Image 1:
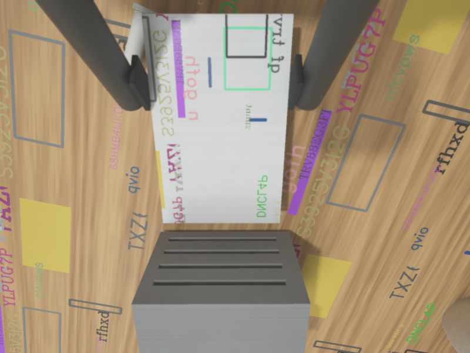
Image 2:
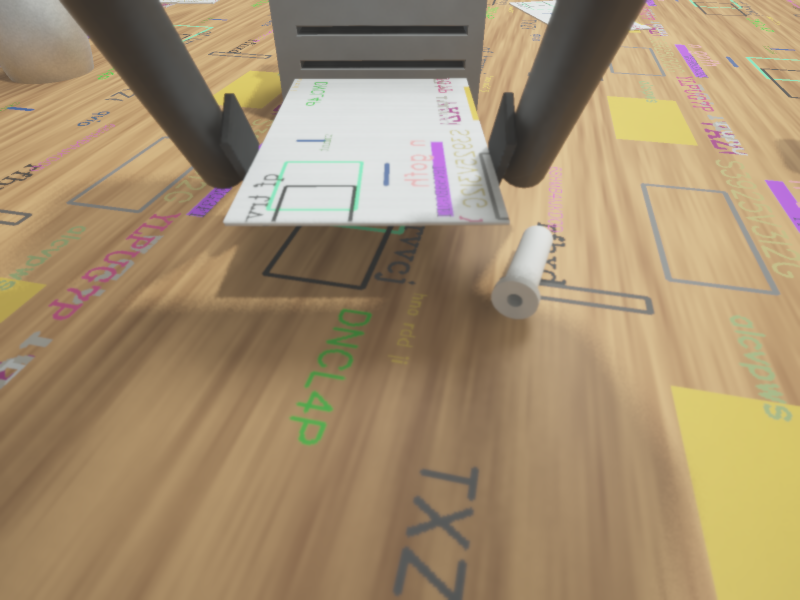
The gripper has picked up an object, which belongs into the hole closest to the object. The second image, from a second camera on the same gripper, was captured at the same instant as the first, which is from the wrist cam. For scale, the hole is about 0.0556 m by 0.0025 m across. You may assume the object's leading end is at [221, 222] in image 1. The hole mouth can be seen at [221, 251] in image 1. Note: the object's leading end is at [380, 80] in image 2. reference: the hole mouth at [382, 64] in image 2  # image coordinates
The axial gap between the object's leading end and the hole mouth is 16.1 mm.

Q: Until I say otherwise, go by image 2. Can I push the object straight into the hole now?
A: Yes. It's lined up and straight, so guide it straight in.
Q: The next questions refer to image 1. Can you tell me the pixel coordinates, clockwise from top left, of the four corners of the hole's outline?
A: [164, 250], [278, 250], [279, 253], [163, 253]
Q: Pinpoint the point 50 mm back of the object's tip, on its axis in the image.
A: [219, 115]
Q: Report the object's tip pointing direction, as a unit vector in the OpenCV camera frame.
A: [0.00, 0.92, 0.38]
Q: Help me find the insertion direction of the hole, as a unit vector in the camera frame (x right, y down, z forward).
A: [0.00, 0.92, 0.38]
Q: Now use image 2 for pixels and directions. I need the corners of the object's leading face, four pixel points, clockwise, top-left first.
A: [299, 78], [461, 78], [461, 81], [299, 81]
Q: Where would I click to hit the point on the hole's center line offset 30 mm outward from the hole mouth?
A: [380, 94]
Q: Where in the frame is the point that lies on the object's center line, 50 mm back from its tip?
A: [374, 145]
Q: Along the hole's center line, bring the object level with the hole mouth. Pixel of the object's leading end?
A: [381, 65]
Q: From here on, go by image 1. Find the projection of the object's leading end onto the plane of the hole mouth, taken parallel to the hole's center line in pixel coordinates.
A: [222, 251]
